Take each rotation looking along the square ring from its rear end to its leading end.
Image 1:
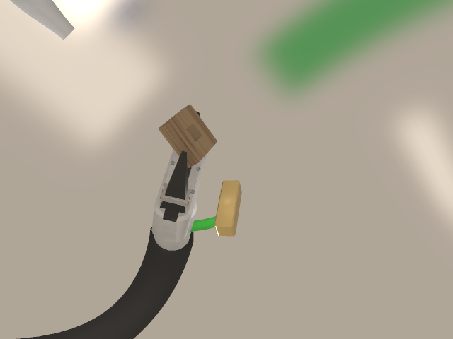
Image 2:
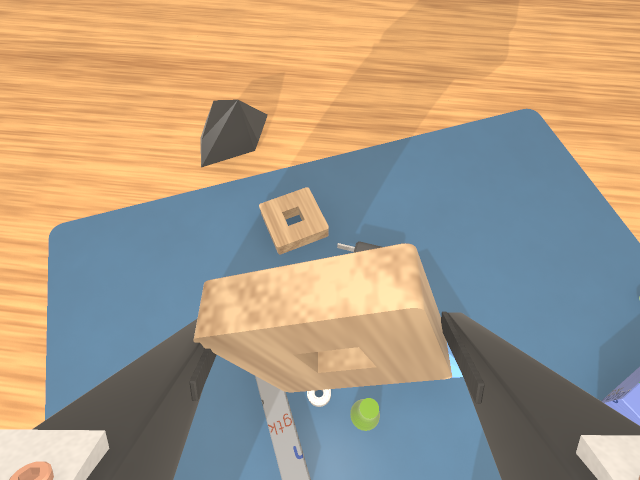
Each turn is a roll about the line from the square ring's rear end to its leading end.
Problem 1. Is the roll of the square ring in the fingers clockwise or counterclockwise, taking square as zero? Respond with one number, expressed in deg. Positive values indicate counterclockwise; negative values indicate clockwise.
20

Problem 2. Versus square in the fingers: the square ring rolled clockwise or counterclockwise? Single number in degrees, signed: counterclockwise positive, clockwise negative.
20
